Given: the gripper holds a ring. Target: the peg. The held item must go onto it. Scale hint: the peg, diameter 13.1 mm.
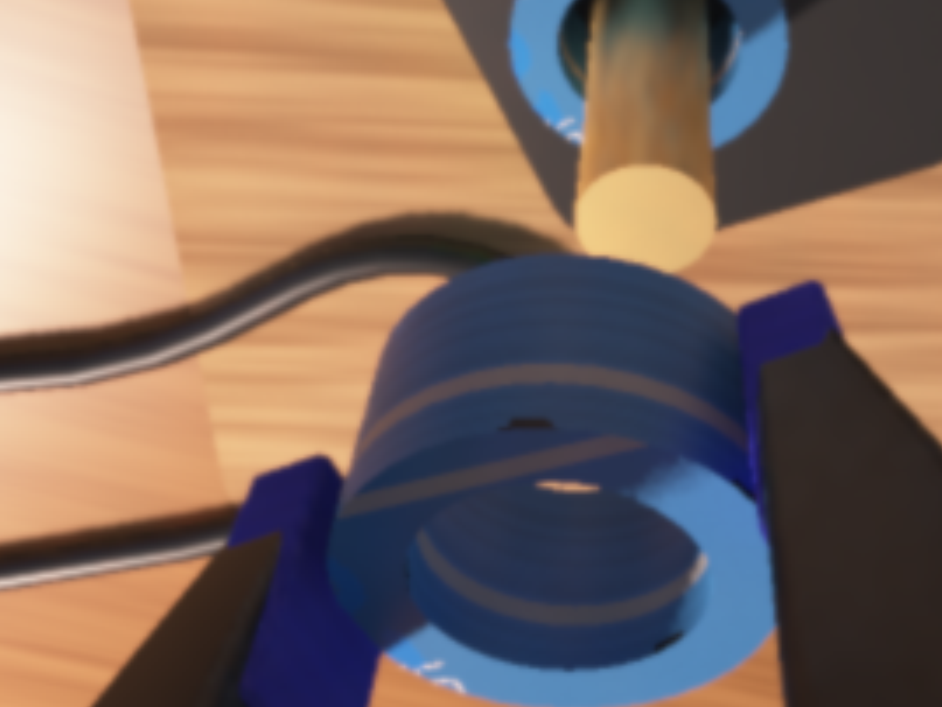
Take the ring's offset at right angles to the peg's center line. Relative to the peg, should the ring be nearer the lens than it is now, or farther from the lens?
Farther

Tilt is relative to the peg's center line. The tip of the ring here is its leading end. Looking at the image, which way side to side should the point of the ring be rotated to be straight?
Left

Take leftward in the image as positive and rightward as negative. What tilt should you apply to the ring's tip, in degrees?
1.8°

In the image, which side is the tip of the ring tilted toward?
Right

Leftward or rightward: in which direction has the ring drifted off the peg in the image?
Leftward

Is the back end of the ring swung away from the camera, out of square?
Yes

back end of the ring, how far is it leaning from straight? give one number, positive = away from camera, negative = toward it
+2.3°

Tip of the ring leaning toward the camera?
Yes
